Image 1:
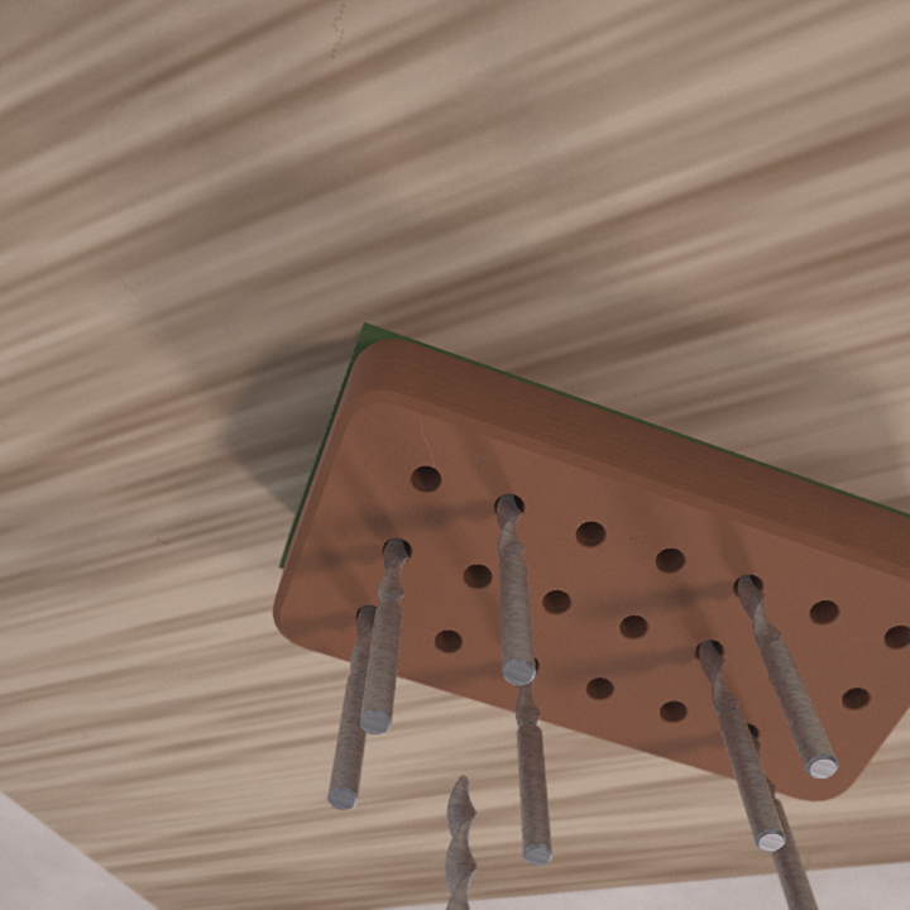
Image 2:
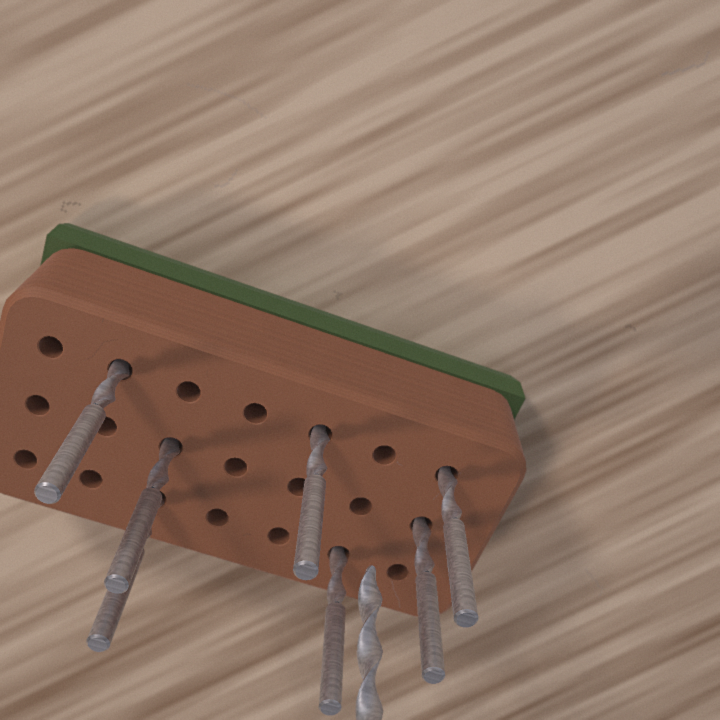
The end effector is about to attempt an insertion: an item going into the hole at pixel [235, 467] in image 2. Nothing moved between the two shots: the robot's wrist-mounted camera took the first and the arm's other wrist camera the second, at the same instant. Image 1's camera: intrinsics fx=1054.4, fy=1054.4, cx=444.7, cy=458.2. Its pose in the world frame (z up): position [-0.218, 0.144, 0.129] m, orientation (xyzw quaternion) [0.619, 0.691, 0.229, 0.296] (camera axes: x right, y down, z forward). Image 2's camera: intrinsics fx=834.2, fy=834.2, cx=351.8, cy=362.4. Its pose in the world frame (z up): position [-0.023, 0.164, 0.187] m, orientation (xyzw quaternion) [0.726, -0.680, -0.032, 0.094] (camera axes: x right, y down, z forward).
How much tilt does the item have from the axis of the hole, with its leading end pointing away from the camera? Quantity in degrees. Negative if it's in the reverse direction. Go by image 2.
-7

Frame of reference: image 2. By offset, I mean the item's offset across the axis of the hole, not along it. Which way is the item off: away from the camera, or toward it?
toward

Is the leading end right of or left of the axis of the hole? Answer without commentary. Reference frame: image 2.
Right

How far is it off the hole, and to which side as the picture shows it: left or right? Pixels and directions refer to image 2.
28 mm to the right
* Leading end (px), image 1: x=462, y=787
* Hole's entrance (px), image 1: x=633, y=627
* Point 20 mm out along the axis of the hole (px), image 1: x=651, y=706
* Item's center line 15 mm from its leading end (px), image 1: x=461, y=862
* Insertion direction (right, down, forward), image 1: [0.02, -0.45, 0.89]
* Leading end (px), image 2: x=370, y=573
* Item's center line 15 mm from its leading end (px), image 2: x=369, y=647
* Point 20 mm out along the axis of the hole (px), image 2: x=220, y=527
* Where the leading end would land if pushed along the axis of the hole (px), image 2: x=371, y=459
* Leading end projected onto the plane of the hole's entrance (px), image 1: x=464, y=636

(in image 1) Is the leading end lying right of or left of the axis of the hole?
Left

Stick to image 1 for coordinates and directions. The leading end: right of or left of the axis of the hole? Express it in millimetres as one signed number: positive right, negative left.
-29
